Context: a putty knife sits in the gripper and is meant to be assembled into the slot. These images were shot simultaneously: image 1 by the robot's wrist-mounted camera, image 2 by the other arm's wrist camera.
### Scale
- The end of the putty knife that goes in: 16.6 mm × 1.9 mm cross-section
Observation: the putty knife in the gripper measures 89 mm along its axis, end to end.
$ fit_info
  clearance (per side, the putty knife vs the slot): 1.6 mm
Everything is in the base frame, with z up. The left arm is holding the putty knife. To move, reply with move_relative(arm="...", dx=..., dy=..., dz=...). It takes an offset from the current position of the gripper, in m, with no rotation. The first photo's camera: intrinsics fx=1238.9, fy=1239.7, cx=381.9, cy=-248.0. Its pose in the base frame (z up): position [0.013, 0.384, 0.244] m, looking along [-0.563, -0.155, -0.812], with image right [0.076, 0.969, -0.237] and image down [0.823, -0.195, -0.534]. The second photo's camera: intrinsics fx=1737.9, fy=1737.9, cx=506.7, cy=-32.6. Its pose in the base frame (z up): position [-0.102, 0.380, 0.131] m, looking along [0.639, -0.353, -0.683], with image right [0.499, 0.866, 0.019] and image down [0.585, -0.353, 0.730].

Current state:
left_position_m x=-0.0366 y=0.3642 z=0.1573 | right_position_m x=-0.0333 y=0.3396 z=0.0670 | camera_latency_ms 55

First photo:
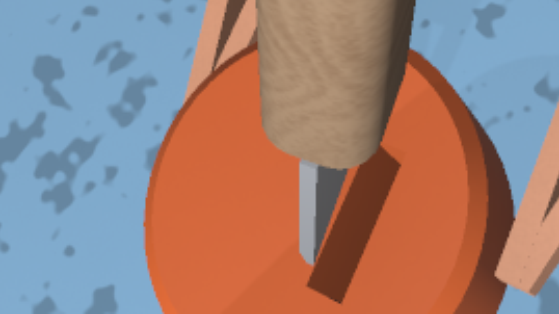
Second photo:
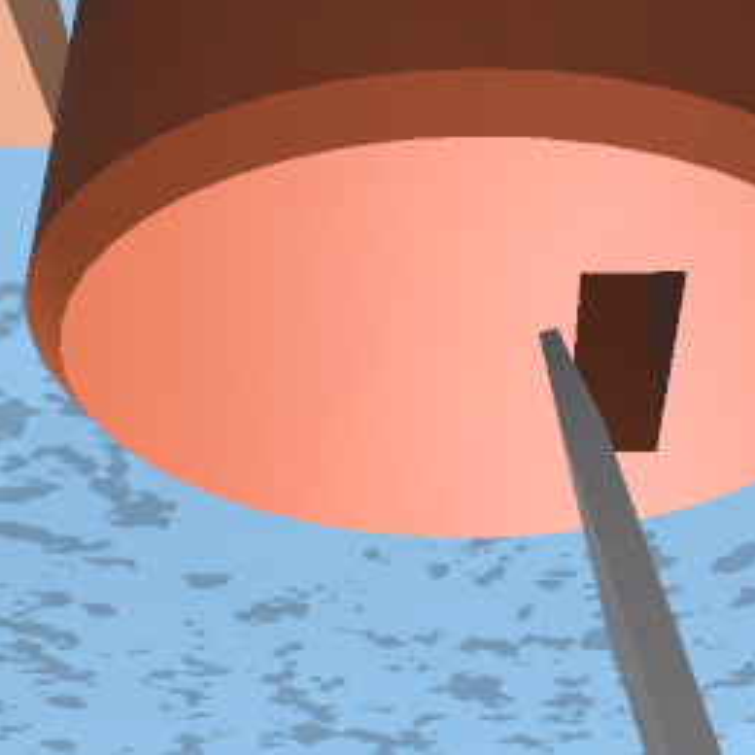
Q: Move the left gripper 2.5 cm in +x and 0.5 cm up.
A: move_relative(arm="left", dx=0.0250, dy=0.0000, dz=0.0050)

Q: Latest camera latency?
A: 55 ms

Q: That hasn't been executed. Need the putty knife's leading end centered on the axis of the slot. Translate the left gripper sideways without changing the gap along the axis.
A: move_relative(arm="left", dx=0.0006, dy=0.0030, dz=0.0000)
